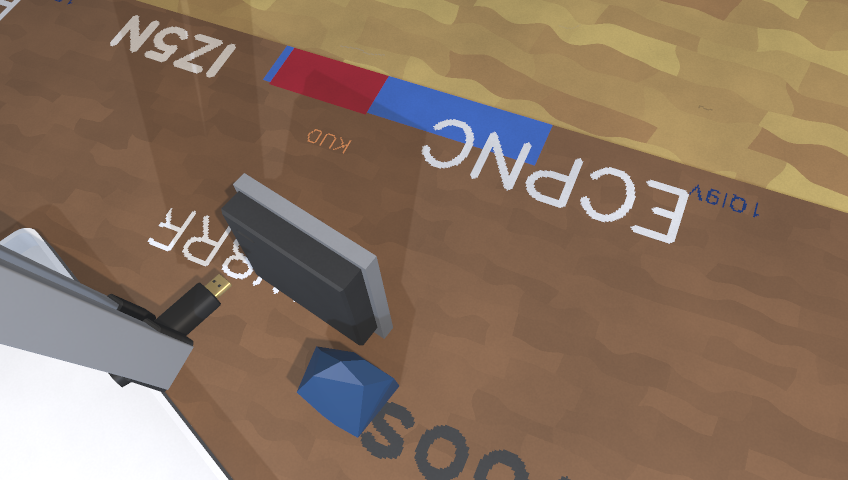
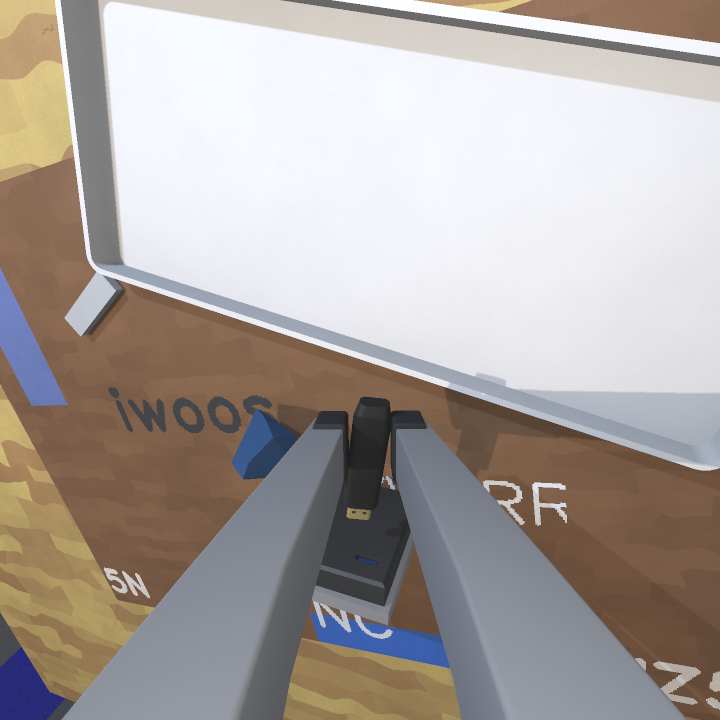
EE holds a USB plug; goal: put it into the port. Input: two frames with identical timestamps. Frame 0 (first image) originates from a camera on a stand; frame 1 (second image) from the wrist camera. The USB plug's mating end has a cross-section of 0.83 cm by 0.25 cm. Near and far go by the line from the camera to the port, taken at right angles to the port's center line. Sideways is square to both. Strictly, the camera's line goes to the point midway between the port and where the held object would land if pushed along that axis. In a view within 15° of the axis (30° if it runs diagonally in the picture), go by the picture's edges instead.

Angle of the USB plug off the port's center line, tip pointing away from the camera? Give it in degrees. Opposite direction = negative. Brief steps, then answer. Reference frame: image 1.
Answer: If it were straight, the USB plug would be seen about 80° from end-on
It's seen about 84° from end-on
Its back end leans 84 - 80 = 4° away from the camera, so its tip points towards the camera
So: -4
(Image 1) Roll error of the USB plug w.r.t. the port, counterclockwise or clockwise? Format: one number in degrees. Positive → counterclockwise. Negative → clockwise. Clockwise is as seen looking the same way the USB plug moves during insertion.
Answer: 19
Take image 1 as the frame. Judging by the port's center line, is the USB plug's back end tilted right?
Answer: no
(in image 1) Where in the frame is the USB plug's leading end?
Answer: [225, 279]
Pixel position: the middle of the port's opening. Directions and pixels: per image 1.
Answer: [245, 236]
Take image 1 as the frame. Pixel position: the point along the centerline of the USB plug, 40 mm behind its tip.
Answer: [132, 361]
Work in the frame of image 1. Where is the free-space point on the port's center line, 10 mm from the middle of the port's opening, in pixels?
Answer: [225, 256]
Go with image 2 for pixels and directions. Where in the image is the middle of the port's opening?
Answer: [366, 559]
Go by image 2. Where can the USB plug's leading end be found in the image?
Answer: [358, 517]
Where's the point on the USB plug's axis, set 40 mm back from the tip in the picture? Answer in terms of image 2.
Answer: [371, 423]
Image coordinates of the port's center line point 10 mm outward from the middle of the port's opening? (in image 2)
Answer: [366, 538]
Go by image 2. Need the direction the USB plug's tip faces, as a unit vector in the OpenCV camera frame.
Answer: [-0.11, 0.88, 0.47]
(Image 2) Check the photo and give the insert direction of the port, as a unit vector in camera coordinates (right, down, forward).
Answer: [0.00, 0.90, 0.44]
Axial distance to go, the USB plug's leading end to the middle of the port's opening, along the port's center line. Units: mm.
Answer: 15.9 mm
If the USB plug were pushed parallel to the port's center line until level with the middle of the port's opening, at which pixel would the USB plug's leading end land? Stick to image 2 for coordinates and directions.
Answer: [358, 549]
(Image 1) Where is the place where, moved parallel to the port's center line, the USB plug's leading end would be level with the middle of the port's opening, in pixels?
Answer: [256, 246]
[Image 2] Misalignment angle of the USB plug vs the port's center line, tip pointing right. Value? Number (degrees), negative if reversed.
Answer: -7
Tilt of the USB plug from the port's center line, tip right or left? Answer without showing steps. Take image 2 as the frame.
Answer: left
